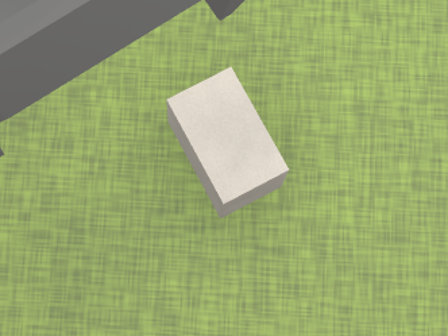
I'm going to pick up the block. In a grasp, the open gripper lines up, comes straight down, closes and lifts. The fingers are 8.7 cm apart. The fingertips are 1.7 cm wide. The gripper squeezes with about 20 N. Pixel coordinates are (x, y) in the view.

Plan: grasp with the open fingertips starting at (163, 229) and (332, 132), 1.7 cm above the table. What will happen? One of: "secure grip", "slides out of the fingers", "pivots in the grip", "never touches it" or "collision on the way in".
secure grip
